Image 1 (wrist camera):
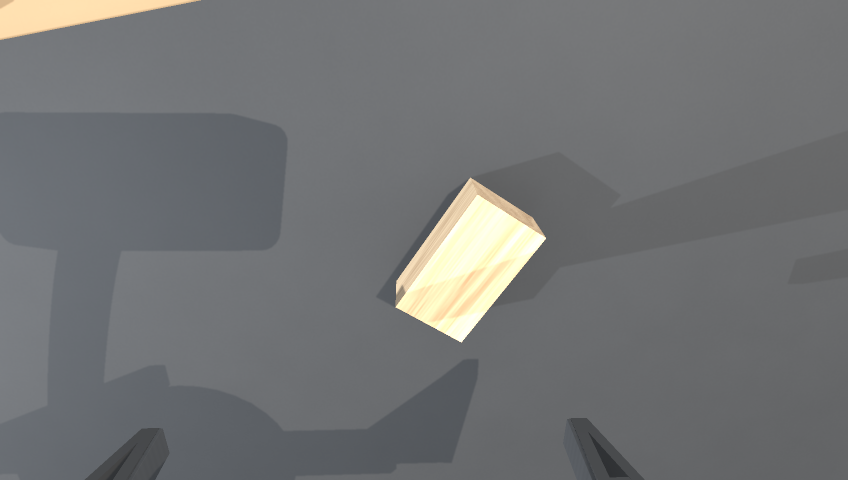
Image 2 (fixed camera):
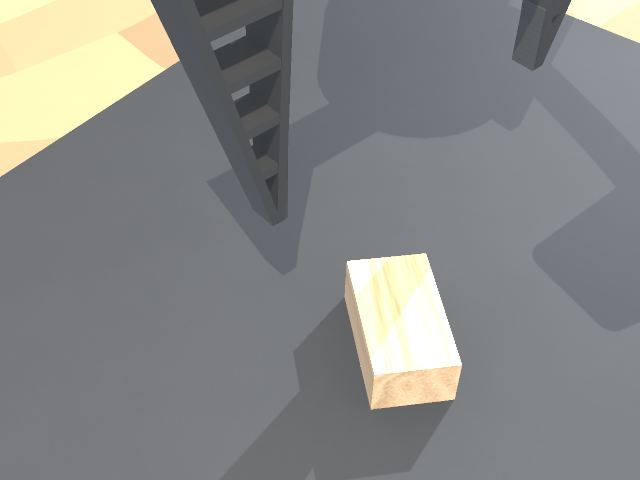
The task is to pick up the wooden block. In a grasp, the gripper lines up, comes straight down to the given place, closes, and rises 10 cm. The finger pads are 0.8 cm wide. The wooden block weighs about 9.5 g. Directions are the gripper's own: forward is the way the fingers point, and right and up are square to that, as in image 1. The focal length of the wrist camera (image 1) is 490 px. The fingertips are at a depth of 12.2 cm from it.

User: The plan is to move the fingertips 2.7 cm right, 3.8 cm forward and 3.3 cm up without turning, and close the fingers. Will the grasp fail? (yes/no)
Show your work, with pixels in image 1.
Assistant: Open fingertips: [295, 252] and [630, 248]
Their height above the table: 1.1 cm
Way in: clear.
The fingers overlap it by 0.5 cm from their tips.
Width at the pads: 3.1 cm
Once gripped, the pads press on it about 15° from head-on.
Weight: about 9.5 g
Center of mass: [465, 261], 0.6 cm horizontally from the middle of where it's gripped
The pads can hold that.
Answer: no
